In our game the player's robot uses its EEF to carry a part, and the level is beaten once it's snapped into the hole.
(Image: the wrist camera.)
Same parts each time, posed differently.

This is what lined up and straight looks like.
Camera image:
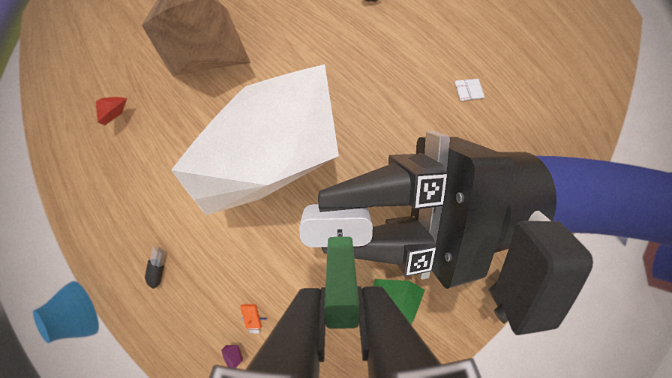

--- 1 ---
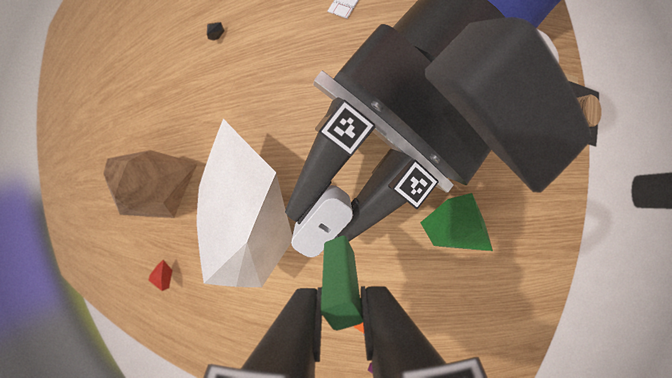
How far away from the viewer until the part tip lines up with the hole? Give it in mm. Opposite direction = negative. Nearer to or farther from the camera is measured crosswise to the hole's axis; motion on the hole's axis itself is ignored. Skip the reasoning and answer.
-4.3

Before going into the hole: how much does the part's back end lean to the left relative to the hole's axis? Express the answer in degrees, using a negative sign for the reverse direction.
1

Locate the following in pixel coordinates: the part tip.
(338, 239)

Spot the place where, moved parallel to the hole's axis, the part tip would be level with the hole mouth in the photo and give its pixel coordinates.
(338, 236)

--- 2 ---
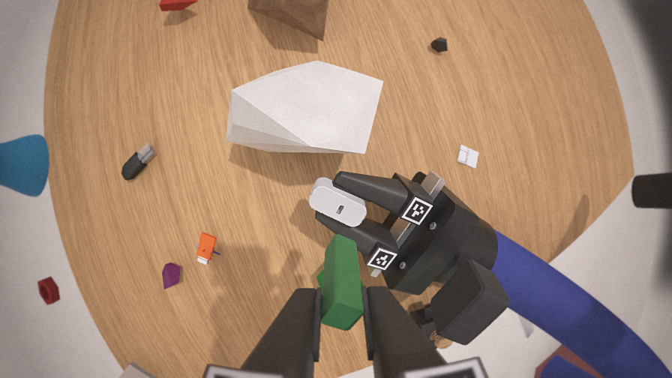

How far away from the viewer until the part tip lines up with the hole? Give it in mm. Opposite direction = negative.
2.7

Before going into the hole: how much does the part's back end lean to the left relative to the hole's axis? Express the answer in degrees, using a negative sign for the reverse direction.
0

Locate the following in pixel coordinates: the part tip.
(340, 237)

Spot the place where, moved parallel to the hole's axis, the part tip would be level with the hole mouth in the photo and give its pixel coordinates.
(339, 206)

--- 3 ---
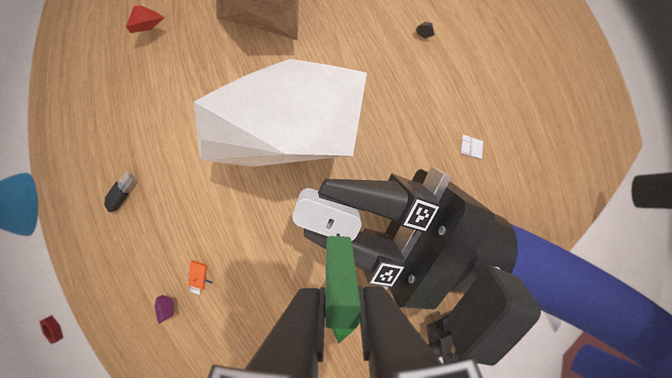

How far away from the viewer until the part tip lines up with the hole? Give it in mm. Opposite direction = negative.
-1.1

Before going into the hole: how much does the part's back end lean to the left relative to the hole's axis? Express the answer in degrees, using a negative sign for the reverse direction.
-1

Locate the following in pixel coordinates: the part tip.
(337, 237)

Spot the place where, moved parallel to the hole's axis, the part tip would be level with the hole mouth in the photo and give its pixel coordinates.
(337, 226)

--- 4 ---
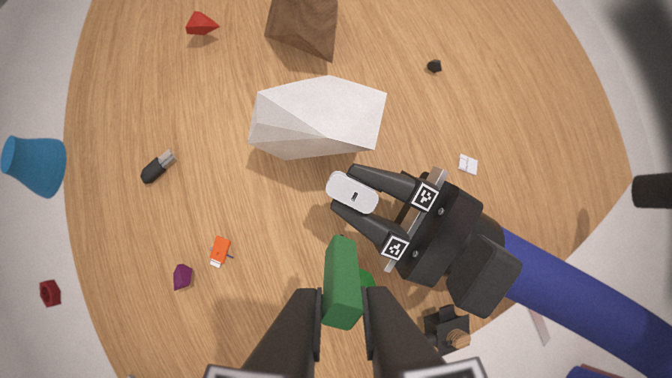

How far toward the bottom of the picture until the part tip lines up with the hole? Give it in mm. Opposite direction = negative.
-8.0

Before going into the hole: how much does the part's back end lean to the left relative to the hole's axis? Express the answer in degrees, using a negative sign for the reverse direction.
0

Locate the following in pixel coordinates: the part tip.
(340, 237)

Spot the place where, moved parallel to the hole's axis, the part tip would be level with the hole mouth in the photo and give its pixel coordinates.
(339, 209)

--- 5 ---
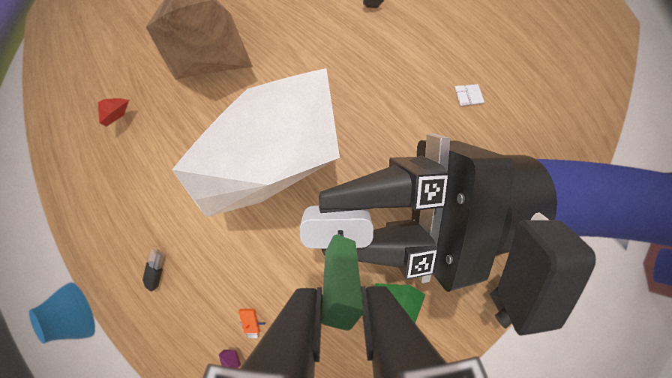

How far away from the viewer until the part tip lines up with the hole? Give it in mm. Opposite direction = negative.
0.0

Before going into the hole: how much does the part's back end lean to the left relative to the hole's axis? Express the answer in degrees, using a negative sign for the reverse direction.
0

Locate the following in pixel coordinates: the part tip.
(340, 237)

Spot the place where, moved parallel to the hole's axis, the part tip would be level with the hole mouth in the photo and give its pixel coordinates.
(340, 236)

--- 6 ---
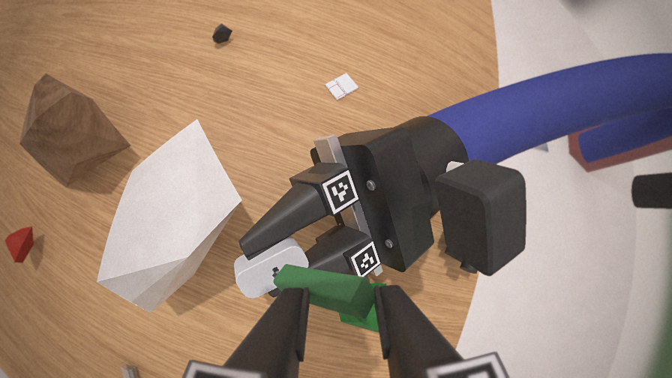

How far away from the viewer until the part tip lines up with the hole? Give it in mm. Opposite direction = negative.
-0.1

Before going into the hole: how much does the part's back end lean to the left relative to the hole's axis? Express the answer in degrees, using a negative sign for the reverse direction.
-28

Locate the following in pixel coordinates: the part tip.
(275, 277)

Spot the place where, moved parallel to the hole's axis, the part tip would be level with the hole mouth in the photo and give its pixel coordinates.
(274, 274)

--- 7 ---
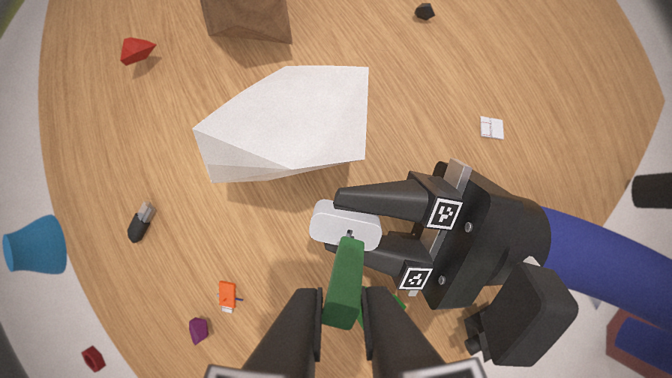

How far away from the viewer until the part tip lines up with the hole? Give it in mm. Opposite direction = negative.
-0.4

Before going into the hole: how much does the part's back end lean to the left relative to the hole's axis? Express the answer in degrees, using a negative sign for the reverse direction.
5

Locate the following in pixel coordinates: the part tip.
(351, 239)

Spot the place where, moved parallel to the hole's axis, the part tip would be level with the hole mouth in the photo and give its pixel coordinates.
(351, 236)
